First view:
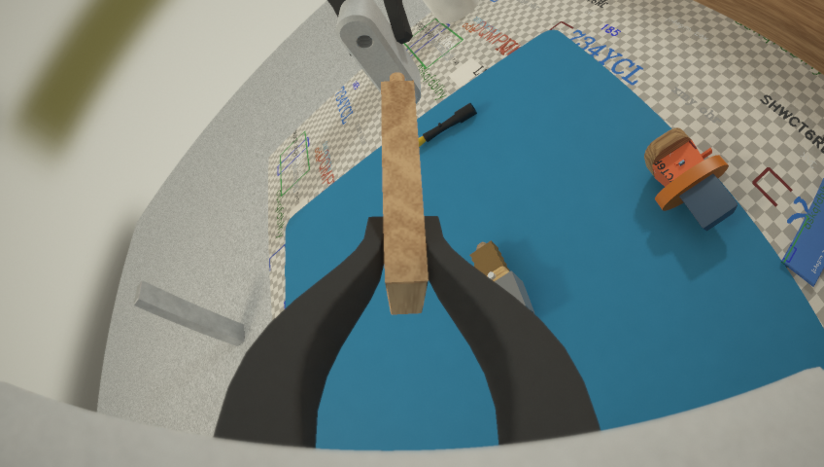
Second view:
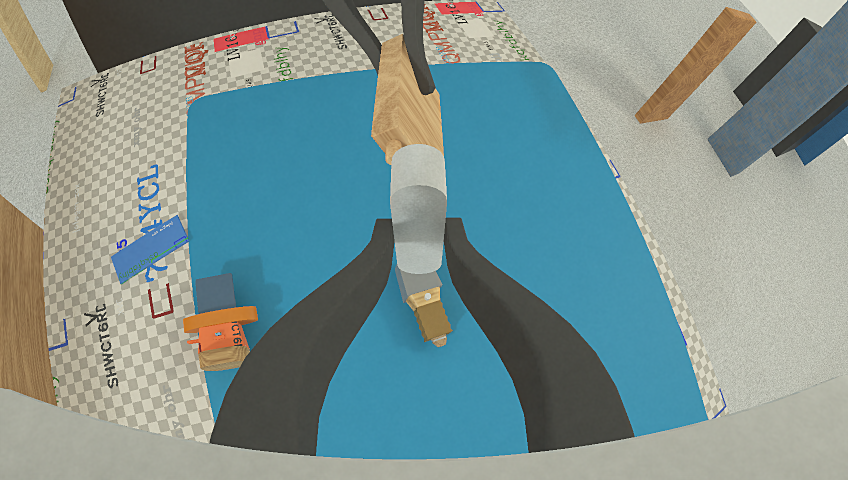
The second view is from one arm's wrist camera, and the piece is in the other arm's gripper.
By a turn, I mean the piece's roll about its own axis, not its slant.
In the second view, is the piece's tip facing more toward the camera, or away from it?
Toward
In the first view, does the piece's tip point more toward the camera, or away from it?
Away
